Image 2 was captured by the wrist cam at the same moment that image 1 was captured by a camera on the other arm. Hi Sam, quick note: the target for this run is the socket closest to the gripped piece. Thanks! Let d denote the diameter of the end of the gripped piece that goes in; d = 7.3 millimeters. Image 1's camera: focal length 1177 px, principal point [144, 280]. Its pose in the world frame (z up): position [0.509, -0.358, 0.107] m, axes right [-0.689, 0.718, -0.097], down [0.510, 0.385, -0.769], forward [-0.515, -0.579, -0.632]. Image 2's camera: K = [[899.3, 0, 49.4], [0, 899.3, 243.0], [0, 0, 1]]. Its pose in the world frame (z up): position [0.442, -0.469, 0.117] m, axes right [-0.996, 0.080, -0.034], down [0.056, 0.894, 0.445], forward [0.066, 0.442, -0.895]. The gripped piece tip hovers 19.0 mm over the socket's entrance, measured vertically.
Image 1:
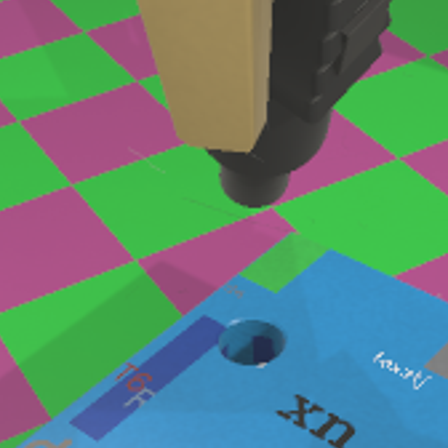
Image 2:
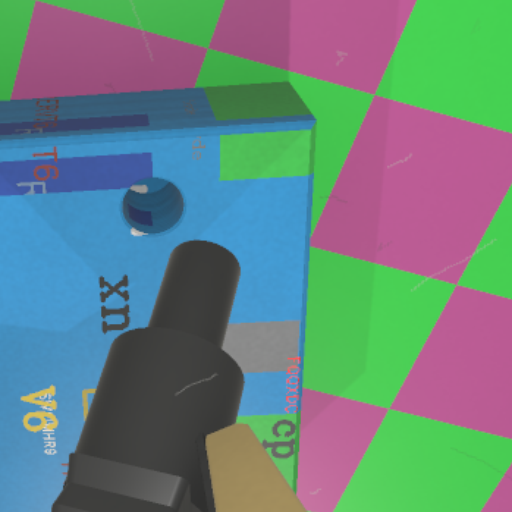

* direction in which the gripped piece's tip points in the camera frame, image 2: [0.32, -0.74, 0.59]
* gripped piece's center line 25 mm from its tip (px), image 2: [143, 484]
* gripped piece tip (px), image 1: [253, 177]
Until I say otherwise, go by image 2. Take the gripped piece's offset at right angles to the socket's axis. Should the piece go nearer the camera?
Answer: No
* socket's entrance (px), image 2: [153, 207]
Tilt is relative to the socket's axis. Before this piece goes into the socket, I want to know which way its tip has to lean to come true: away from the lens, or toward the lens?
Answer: Away from the lens
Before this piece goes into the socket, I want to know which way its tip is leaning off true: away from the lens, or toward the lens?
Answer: Toward the lens
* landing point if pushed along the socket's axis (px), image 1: [260, 313]
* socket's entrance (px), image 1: [251, 340]
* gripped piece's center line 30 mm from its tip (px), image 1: [274, 14]
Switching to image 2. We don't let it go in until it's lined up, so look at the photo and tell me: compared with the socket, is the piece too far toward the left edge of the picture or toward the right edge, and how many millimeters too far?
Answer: Toward the right edge, 4 mm
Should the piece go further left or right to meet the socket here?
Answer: left
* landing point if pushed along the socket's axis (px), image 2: [186, 189]
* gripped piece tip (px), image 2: [205, 262]
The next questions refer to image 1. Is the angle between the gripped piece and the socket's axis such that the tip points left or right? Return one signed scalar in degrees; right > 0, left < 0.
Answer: -4
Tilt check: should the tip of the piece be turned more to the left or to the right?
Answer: right
